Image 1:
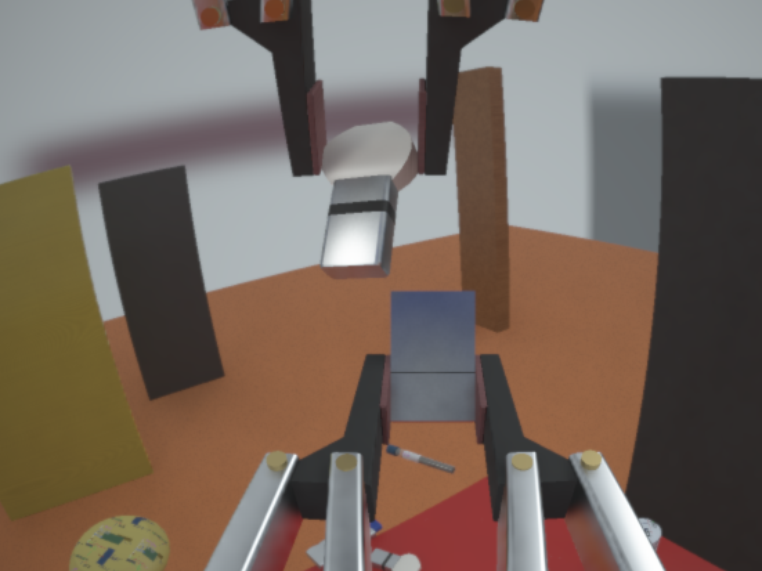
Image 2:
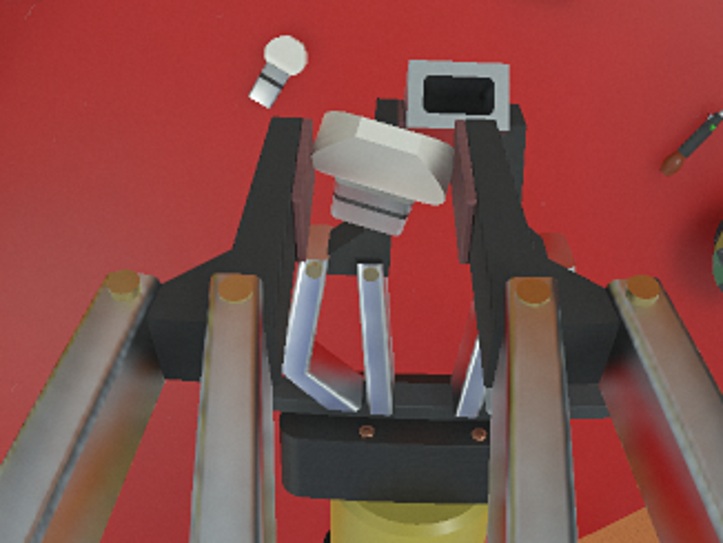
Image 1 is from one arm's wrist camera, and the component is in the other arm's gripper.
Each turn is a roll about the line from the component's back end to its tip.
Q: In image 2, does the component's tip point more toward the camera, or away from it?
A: Away
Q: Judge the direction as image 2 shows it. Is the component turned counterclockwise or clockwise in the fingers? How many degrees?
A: 16° clockwise
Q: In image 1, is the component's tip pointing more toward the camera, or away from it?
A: Toward
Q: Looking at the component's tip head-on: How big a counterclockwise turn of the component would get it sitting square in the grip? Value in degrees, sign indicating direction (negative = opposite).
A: -16
